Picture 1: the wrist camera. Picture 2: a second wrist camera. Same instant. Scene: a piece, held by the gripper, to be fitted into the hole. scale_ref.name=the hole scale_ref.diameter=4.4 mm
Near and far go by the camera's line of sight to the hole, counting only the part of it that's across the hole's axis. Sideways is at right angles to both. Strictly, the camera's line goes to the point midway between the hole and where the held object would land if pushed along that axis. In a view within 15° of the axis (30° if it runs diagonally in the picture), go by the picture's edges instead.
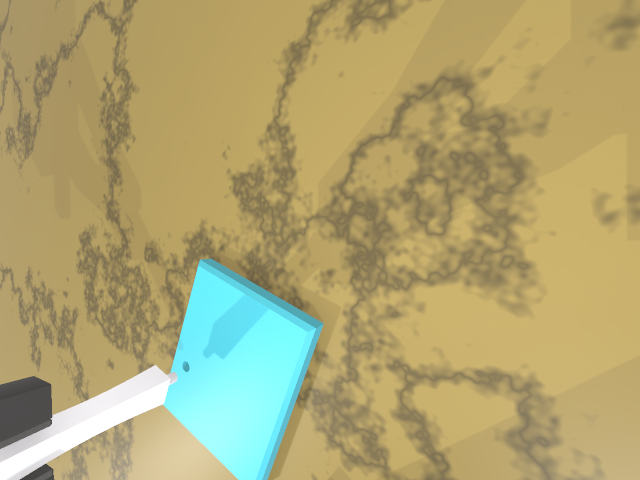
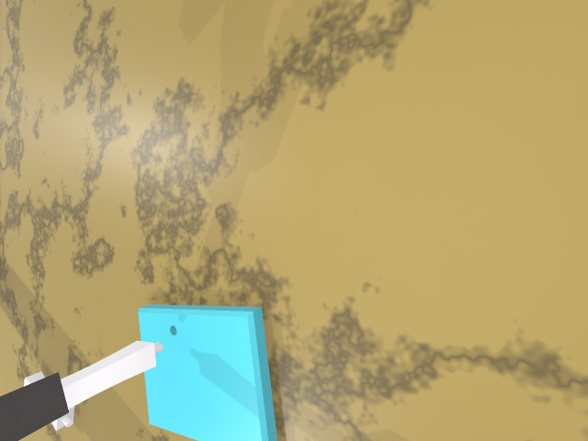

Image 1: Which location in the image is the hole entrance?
(185, 366)

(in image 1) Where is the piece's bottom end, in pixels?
(174, 376)

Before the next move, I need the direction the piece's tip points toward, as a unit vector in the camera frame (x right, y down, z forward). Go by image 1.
[0.45, -0.02, 0.89]

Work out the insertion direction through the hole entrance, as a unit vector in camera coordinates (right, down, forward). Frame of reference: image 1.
[0.45, -0.02, 0.89]

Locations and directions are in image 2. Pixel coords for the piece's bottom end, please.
(159, 346)

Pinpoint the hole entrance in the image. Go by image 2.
(173, 330)

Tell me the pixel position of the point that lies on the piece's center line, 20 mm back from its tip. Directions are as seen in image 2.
(110, 370)

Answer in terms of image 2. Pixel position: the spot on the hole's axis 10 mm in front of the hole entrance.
(153, 339)

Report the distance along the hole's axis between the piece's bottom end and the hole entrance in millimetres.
8.1 mm

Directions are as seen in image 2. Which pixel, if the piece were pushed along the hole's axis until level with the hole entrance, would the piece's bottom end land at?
(175, 338)

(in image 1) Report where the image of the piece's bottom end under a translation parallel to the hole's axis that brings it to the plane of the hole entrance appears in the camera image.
(191, 368)

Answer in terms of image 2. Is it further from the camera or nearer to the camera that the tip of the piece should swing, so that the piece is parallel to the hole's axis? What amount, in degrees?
0°

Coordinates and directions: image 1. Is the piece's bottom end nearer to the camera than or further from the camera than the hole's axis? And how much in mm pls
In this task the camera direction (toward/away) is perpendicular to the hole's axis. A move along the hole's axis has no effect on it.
3.3 mm nearer

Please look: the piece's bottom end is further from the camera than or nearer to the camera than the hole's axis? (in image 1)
Nearer
